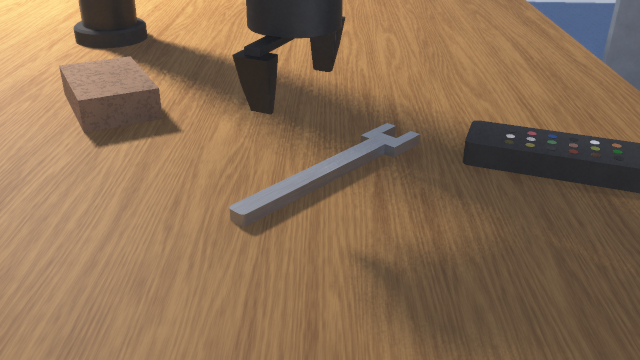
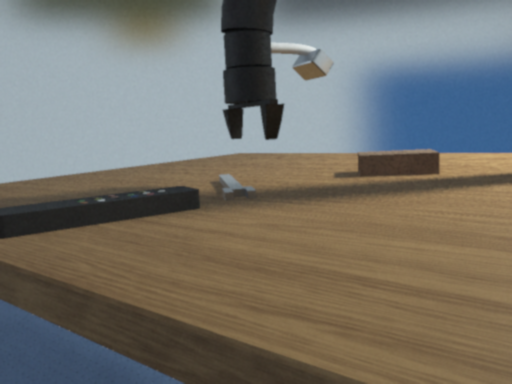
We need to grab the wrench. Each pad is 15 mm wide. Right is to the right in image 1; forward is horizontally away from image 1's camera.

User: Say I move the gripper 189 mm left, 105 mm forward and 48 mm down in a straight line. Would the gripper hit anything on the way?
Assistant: Yes
